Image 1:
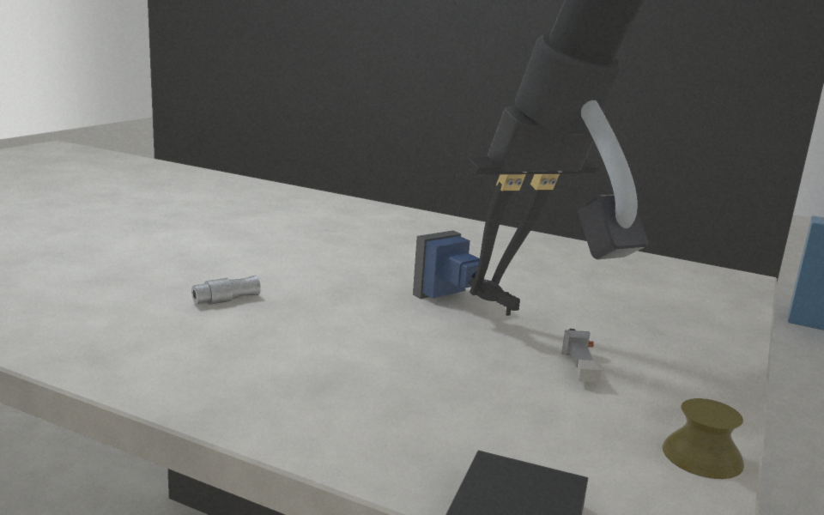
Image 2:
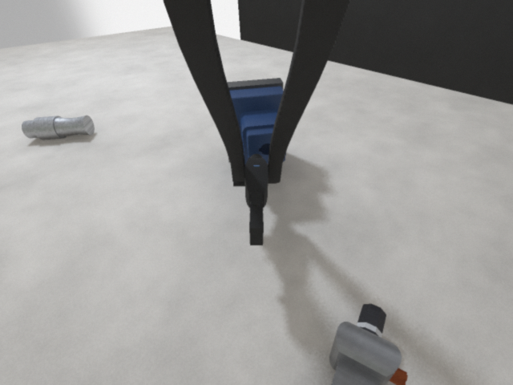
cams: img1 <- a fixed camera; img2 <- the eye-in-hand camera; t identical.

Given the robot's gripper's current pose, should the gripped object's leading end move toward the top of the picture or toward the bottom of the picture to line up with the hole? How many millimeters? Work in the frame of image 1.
6 mm up
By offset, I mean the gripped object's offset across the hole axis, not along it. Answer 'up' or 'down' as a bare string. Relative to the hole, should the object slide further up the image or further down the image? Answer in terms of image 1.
up
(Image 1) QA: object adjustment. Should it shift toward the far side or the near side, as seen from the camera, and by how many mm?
Far side, 4 mm
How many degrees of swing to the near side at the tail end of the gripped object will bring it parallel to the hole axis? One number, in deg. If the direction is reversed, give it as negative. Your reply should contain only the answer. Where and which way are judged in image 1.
-7
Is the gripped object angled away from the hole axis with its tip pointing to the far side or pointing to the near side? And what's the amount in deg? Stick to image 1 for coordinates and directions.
7° to the far side
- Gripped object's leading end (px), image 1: (472, 282)
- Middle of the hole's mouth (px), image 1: (475, 275)
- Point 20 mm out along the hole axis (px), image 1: (490, 283)
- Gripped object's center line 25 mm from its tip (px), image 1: (488, 290)
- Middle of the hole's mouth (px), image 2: (267, 149)
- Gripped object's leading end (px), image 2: (256, 159)
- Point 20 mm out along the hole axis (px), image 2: (272, 167)
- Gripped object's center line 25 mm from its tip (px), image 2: (256, 182)
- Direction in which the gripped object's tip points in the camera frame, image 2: [0.00, -0.58, 0.82]
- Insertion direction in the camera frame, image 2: [-0.12, -0.61, 0.78]
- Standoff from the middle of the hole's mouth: 4 mm
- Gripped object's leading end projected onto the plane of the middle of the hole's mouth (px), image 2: (255, 155)
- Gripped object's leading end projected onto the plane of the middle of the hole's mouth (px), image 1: (469, 280)
